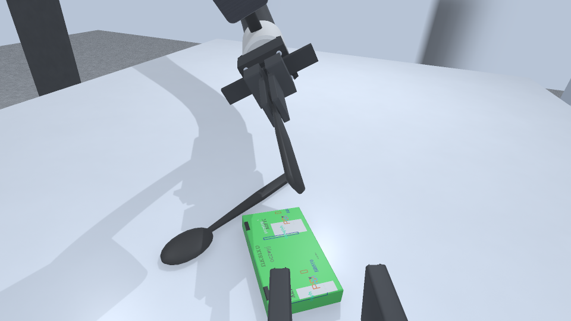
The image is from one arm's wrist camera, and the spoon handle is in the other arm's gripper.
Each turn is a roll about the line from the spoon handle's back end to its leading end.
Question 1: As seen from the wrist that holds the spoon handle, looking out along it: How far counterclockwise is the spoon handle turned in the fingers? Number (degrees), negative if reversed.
-15
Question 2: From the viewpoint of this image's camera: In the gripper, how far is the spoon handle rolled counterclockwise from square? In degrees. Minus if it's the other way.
15
